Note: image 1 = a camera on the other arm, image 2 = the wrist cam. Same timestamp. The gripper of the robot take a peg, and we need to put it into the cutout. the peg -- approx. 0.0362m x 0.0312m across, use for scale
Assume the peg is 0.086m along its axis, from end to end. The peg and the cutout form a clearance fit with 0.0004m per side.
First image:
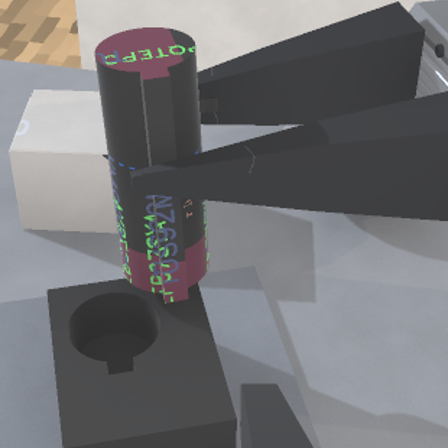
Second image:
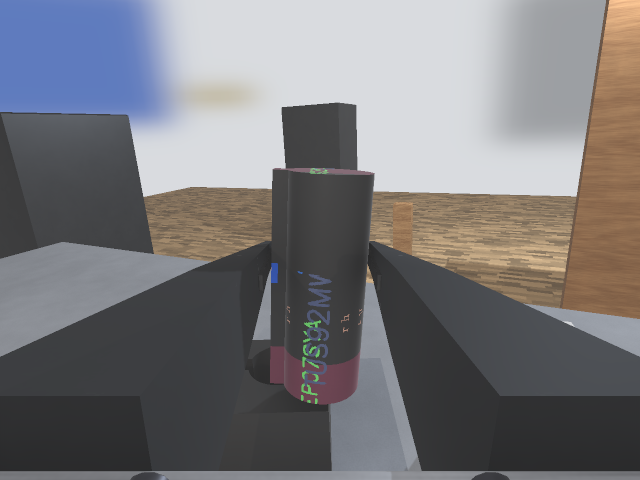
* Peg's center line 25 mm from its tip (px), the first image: (160, 207)
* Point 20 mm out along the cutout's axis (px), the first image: (110, 284)
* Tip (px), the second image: (320, 378)
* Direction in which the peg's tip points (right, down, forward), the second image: [-0.04, 0.97, 0.25]
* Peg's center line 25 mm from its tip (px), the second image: (323, 324)
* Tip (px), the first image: (166, 264)
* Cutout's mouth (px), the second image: (282, 363)
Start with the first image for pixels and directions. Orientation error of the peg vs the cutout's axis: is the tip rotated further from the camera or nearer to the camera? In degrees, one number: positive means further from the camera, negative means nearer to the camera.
-5
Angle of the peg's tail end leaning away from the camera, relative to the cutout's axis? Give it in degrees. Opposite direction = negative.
5
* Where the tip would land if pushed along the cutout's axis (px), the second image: (321, 392)
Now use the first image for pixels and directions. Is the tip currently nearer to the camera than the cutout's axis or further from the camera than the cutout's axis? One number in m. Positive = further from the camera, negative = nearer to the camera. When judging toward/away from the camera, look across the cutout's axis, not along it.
0.021
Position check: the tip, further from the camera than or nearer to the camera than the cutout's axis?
Further
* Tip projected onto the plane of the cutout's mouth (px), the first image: (166, 278)
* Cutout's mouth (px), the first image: (113, 325)
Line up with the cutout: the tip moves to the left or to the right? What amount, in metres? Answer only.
Left, 0.020 m
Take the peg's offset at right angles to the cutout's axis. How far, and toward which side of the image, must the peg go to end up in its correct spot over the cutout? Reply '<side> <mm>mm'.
left 20mm
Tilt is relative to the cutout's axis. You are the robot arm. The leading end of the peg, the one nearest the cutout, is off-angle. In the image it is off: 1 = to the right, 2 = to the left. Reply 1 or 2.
1
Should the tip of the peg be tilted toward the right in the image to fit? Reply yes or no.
no
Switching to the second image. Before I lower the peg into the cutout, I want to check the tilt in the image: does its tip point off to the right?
No
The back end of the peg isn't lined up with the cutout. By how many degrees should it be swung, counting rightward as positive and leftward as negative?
-5°
